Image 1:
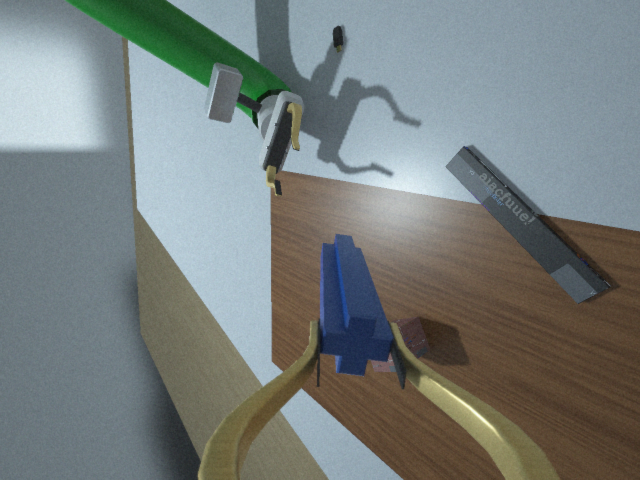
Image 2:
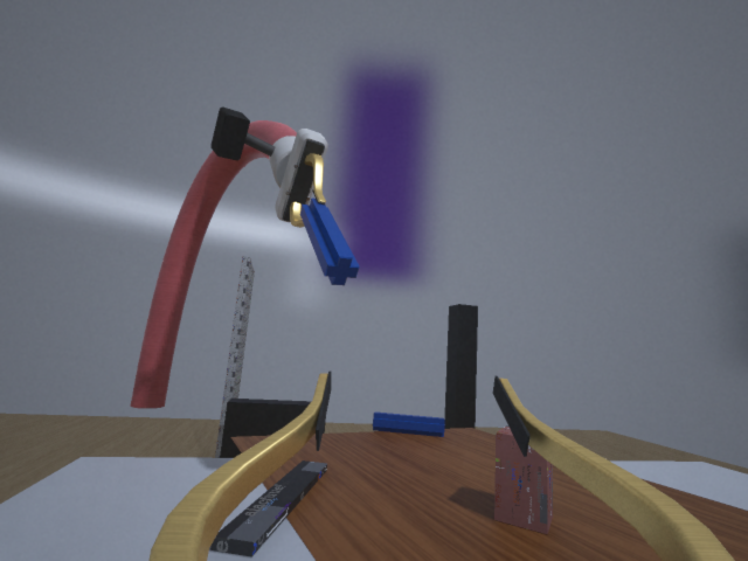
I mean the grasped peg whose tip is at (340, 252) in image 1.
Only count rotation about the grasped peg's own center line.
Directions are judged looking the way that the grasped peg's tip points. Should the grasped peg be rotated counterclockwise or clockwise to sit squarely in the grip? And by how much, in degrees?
Counterclockwise, 7°
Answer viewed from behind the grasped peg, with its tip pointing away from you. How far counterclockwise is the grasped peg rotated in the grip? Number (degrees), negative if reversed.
-7
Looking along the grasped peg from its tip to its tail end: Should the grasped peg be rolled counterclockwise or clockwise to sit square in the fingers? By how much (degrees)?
Clockwise, 7°
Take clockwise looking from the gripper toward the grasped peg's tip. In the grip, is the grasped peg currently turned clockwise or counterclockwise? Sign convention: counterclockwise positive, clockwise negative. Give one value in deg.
-7
